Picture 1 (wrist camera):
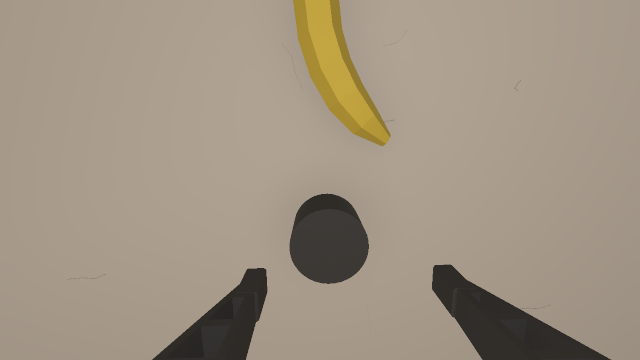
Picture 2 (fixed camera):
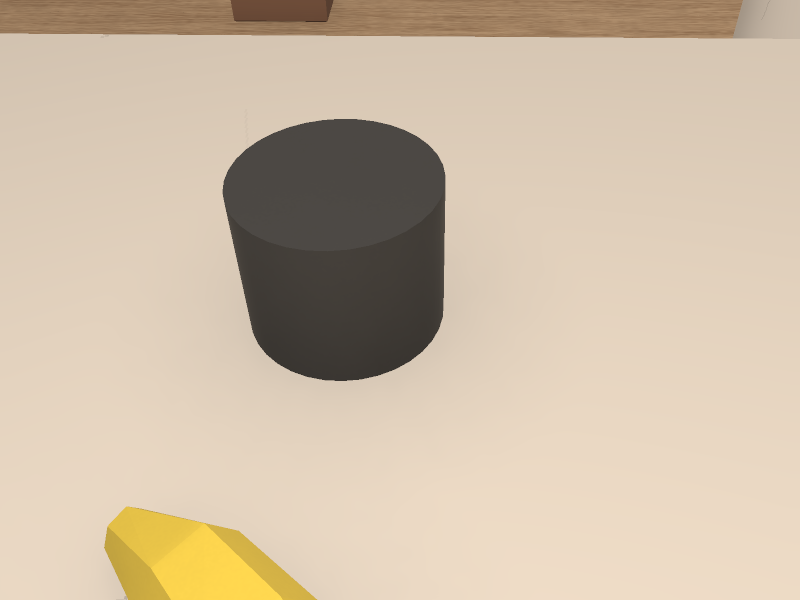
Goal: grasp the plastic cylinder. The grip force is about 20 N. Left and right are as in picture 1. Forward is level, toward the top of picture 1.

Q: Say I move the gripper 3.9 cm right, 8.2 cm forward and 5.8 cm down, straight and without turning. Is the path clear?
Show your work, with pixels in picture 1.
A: Path of the gripper's tip: [349, 278] to [406, 96]
Height above the table: 9.6 cm to 3.8 cm
Nothing is in the way.
Answer: Yes

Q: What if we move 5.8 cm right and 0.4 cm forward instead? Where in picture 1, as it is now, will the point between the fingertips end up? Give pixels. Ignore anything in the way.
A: [484, 269]

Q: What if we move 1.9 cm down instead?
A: [345, 258]

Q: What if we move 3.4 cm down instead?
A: [342, 245]

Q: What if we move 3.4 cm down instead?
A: [342, 245]

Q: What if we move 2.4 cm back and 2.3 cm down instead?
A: [343, 298]

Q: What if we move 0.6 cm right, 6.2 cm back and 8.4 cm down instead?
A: [342, 294]

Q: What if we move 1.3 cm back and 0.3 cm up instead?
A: [350, 309]
